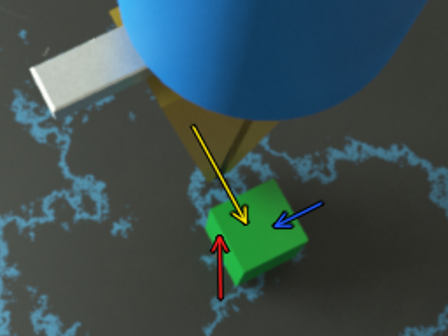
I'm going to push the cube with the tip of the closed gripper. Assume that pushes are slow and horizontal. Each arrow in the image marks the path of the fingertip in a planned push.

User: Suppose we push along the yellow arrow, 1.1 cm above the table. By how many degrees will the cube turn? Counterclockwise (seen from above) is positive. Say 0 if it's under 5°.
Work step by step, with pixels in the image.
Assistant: The push goes from (193, 126) to (245, 222).
In the image, it goes mostly down.
The center of mass is at (254, 234).
The push's line passes through the center of mass.
Pushing down, through the center of mass, slides it with almost no turn.
Answer: 0
